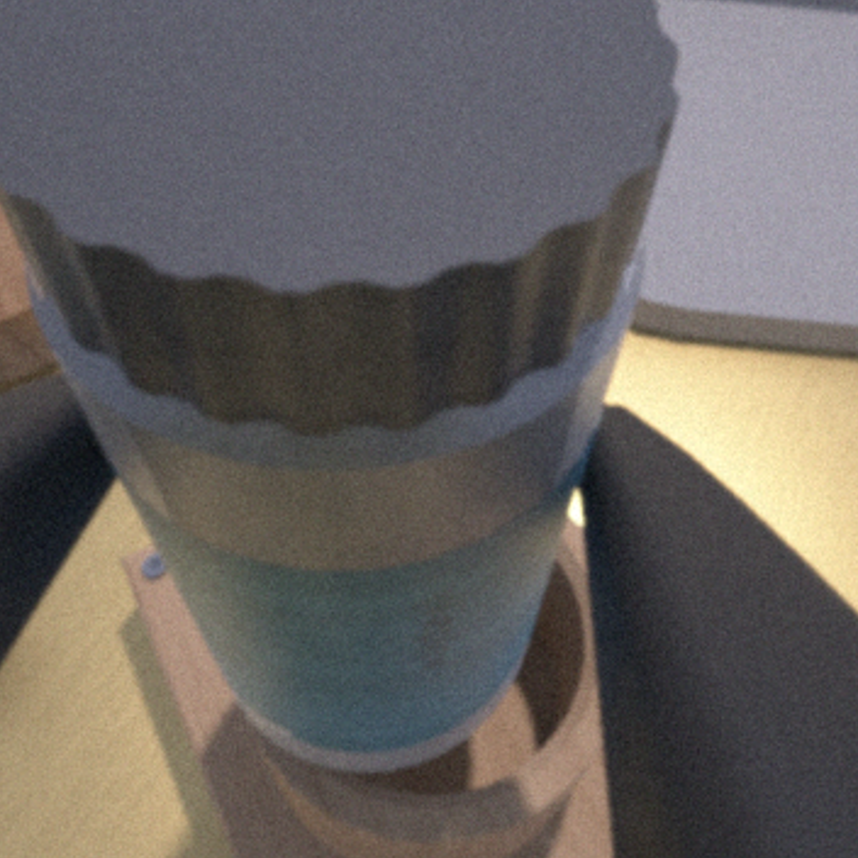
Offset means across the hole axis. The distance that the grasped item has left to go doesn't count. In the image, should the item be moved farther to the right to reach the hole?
Yes

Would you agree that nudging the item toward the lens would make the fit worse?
No
